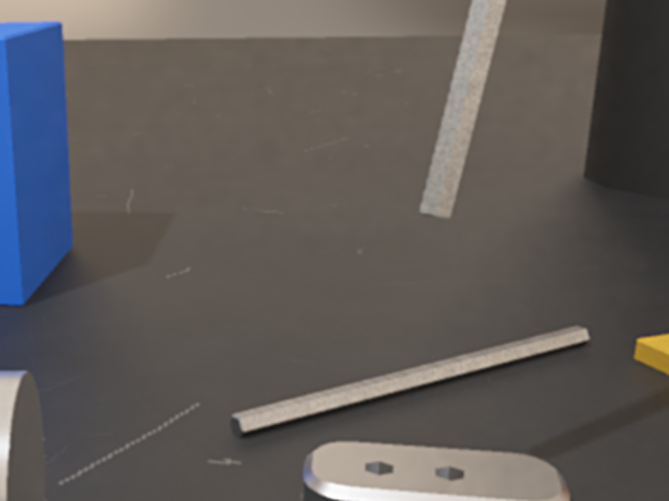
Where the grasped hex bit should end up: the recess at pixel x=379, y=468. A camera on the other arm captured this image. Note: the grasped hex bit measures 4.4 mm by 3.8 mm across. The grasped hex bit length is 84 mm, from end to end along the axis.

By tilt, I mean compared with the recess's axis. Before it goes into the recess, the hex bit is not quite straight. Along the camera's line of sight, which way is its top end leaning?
Away from the camera
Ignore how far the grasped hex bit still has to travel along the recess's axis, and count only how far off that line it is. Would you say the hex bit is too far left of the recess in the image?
No
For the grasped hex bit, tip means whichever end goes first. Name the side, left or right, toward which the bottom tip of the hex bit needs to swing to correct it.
right
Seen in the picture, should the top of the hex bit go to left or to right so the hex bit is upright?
left
